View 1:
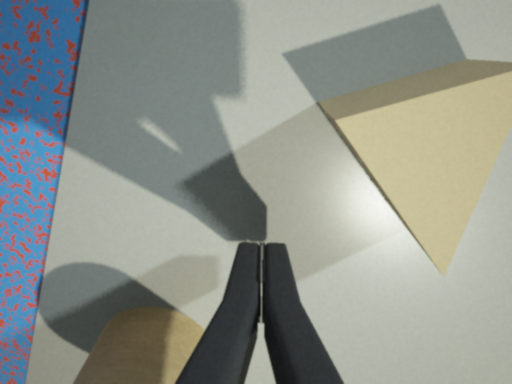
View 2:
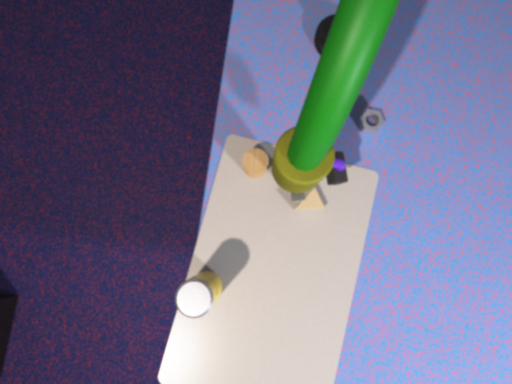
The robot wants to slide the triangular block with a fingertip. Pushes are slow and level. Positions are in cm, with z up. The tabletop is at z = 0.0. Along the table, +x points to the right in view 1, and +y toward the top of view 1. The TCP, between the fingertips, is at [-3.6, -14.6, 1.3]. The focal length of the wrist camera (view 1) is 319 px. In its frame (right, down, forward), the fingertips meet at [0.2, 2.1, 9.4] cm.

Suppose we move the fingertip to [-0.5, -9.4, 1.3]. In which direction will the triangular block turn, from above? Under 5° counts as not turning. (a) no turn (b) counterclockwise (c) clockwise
c

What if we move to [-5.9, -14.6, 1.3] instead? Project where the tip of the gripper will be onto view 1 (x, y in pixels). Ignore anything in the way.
[184, 261]

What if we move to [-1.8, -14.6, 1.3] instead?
[323, 263]

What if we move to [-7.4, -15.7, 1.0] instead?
[143, 282]
